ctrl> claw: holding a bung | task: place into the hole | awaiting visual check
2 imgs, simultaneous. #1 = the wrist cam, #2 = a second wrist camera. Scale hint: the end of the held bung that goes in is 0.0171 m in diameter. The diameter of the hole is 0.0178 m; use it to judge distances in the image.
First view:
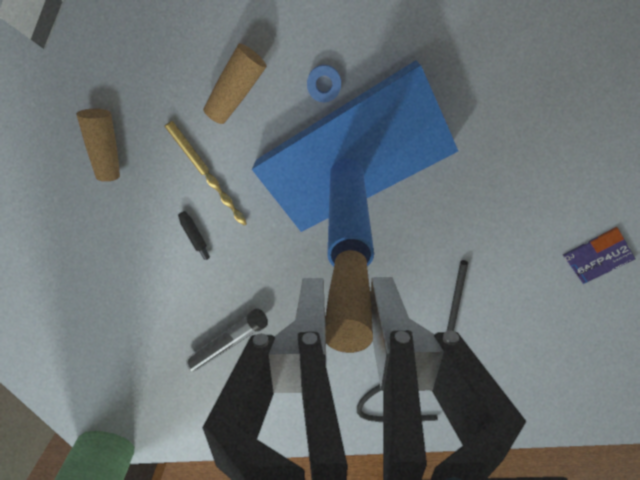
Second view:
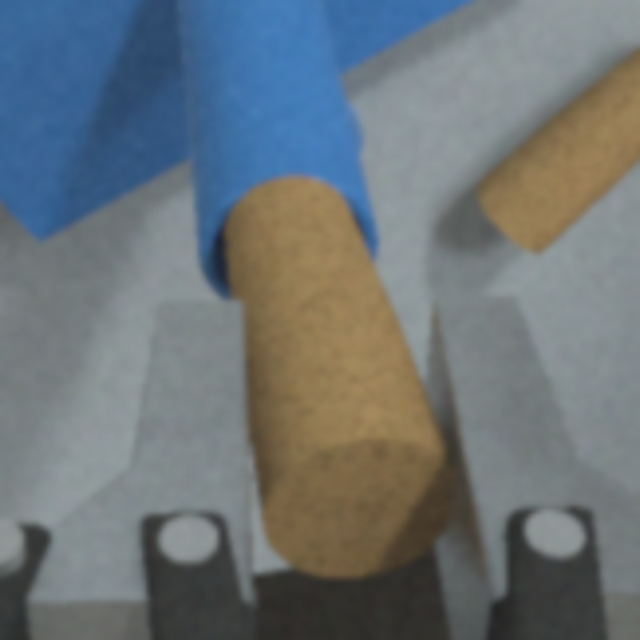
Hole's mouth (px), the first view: (350, 255)
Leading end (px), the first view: (350, 263)
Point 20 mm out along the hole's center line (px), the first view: (352, 286)
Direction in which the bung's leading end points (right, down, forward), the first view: [0.09, -0.59, 0.81]
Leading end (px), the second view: (288, 227)
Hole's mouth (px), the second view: (288, 251)
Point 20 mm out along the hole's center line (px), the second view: (308, 373)
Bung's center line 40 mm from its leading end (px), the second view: (358, 497)
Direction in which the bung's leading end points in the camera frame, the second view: [-0.13, -0.57, 0.82]
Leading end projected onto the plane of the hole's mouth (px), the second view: (287, 224)
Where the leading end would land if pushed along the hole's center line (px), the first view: (350, 262)
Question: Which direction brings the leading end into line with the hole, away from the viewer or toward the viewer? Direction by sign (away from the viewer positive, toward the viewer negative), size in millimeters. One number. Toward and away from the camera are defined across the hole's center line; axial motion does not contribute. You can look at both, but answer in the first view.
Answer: -4.0
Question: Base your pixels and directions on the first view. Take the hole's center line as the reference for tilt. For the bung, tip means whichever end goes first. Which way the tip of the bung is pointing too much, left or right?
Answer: It points too much to the right.
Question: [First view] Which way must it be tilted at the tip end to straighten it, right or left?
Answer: left
